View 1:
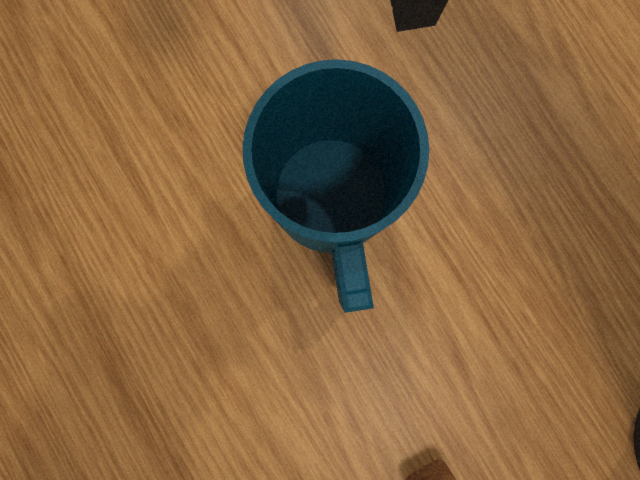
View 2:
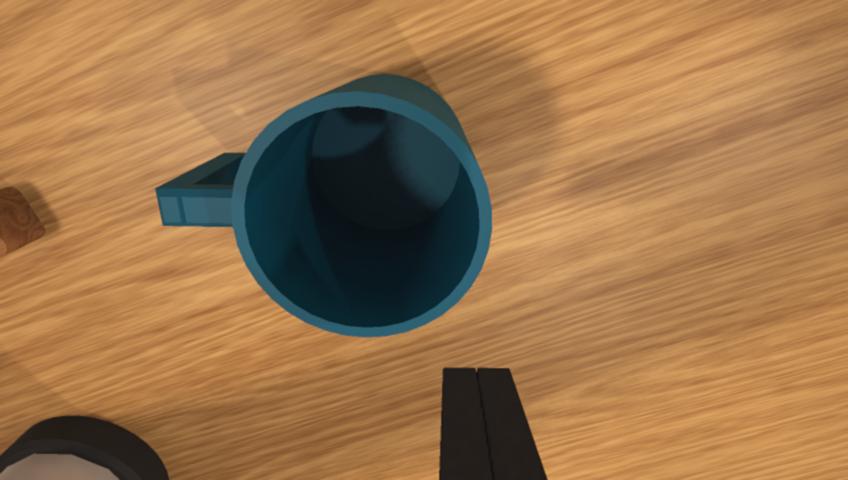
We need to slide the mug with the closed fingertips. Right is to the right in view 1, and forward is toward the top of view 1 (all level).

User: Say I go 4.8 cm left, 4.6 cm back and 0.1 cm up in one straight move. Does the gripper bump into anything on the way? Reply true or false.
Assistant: false
